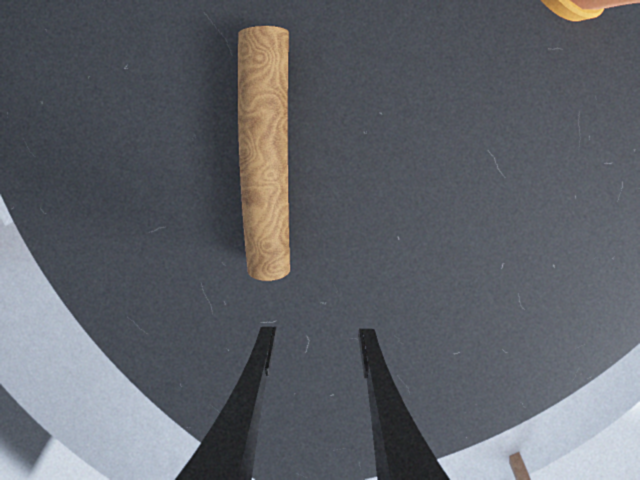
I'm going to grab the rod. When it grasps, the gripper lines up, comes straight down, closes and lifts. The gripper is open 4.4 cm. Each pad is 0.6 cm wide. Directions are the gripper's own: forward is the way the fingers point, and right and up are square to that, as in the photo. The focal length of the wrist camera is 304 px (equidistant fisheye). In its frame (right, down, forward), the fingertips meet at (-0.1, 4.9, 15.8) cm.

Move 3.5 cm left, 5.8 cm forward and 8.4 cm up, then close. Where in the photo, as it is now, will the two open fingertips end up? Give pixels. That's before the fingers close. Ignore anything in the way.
(229, 155) and (300, 154)

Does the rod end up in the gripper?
Yes

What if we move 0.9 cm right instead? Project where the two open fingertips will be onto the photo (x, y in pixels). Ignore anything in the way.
(292, 331) and (374, 332)

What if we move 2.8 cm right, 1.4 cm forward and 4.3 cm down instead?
(326, 365) and (392, 364)
